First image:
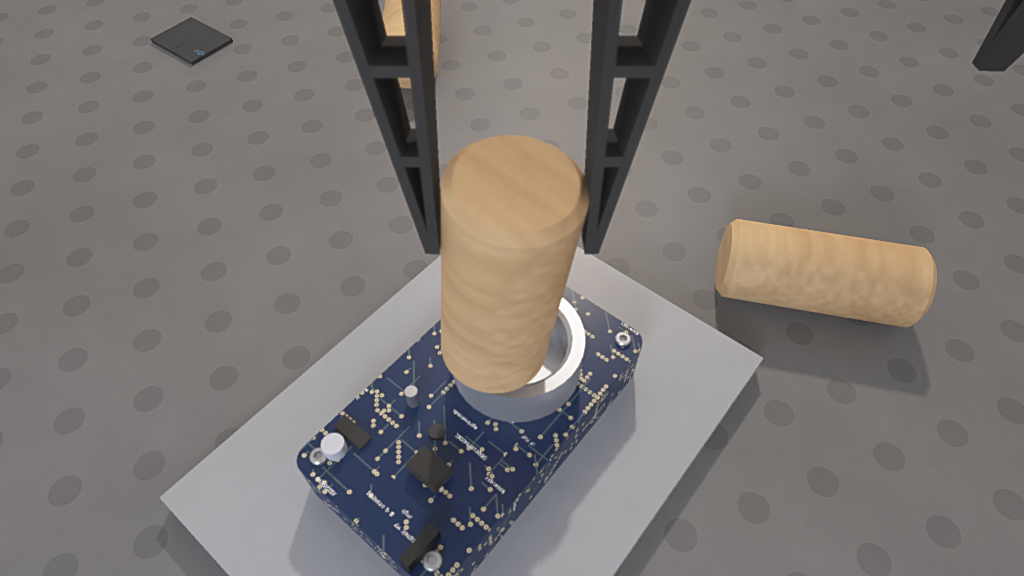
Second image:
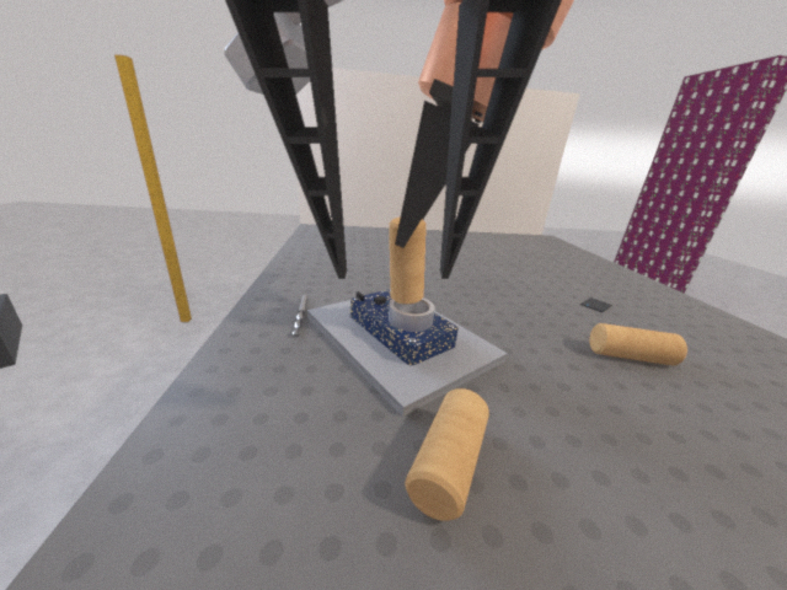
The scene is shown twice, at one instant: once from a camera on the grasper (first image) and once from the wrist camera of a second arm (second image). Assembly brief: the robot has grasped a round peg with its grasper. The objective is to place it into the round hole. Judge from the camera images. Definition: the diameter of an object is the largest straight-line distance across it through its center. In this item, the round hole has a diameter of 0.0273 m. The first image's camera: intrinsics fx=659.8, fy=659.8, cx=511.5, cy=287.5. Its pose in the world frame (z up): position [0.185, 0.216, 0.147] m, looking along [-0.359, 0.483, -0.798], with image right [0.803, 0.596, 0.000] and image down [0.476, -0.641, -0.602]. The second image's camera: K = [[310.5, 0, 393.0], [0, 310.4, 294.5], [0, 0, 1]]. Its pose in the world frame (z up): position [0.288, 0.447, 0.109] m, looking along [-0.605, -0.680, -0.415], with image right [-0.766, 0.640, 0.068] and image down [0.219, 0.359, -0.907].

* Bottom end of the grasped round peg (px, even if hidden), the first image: [493, 348]
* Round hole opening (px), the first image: [516, 336]
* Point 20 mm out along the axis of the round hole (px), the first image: [517, 291]
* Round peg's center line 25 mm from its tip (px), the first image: [500, 295]
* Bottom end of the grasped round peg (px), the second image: [407, 297]
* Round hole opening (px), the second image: [412, 305]
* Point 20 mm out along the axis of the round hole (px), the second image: [414, 281]
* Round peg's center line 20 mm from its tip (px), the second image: [407, 274]
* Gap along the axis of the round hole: 3 mm
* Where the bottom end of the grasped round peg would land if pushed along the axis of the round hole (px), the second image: [406, 300]
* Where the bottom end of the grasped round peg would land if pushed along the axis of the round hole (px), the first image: [493, 354]

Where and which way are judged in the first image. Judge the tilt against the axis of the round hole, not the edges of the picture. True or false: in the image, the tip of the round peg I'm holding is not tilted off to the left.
False

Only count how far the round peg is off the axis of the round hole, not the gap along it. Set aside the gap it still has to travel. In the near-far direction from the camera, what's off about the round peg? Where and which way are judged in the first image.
It's too near the camera.

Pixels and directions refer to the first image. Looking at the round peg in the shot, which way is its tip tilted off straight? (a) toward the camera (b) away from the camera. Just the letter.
b

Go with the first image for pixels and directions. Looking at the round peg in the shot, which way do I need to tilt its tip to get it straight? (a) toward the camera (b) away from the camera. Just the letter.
a

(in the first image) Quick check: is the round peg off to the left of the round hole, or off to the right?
It's off to the left.

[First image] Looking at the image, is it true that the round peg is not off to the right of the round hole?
Yes
